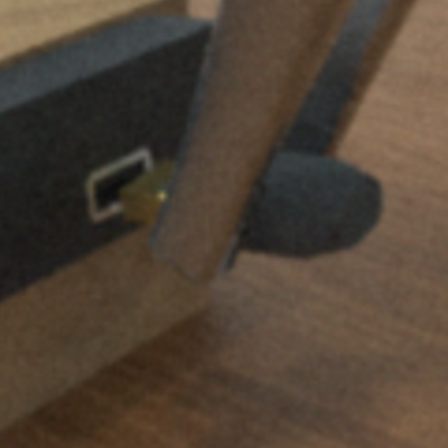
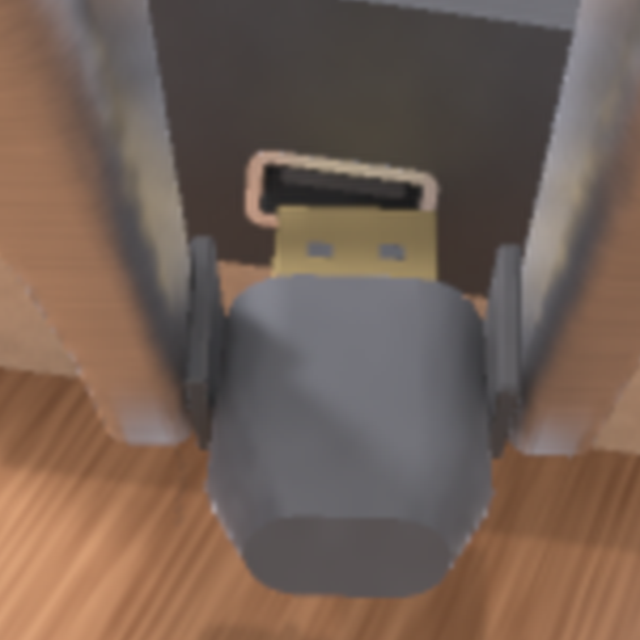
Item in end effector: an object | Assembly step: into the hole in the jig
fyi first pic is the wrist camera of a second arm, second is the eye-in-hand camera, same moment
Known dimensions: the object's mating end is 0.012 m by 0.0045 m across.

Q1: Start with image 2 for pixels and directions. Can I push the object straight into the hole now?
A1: No. Tilt the object's tail end 3° to the left, pivoting on its leading end. Turn it 5° clockwise, as seen from its tail end. Shift the object 2 mm to the left and 1 mm toward the viewer. Then guide it straight in.
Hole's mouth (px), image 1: (120, 184)
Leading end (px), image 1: (143, 189)
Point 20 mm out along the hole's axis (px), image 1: (236, 204)
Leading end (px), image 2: (356, 230)
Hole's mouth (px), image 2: (340, 198)
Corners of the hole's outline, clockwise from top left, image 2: (263, 161), (425, 183), (416, 235), (257, 213)
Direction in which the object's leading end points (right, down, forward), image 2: [0.01, -0.66, 0.75]
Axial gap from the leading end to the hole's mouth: 3 mm
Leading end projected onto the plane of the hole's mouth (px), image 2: (359, 208)
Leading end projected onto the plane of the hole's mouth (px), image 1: (127, 186)
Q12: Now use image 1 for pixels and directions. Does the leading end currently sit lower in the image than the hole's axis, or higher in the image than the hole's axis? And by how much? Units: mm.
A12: 0 mm
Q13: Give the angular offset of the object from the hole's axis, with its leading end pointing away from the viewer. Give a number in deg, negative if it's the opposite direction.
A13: -2
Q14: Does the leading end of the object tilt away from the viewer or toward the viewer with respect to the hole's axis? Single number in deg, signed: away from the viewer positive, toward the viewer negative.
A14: -2
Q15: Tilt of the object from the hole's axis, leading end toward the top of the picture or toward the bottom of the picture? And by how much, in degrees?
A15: 3° down
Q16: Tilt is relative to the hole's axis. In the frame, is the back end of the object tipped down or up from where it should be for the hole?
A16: up
